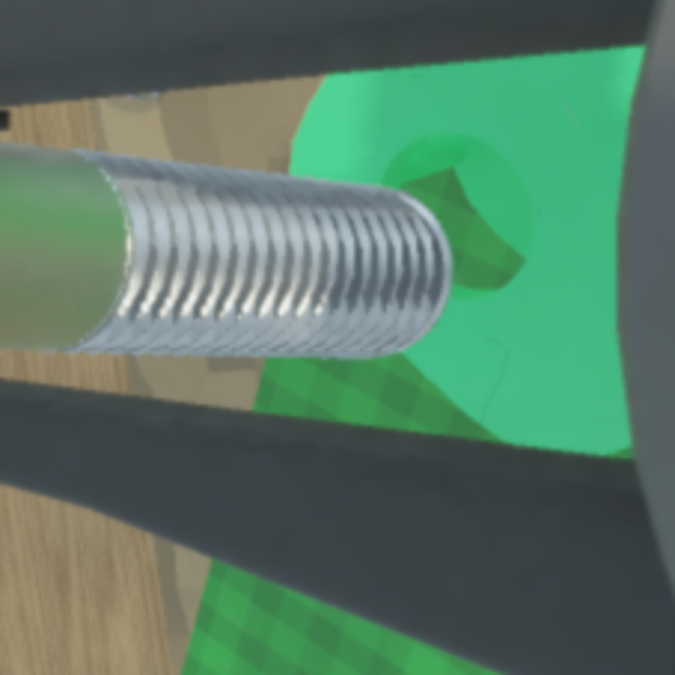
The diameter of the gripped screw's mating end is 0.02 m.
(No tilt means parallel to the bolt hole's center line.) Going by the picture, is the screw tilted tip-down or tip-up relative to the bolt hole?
tip-down
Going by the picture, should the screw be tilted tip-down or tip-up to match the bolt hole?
tip-up
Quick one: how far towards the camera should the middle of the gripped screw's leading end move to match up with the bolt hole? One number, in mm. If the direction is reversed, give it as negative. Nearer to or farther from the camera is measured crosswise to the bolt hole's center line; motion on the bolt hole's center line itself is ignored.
-4
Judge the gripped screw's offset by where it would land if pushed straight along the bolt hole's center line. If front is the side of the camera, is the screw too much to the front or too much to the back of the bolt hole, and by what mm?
Too much to the front, 4 mm.
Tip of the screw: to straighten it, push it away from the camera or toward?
Toward
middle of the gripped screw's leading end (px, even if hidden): x=377, y=273
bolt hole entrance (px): x=452, y=216
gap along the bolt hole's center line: 24 mm
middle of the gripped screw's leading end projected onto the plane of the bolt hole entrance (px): x=492, y=228
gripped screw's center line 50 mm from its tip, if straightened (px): x=84, y=385
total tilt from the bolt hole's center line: 16°
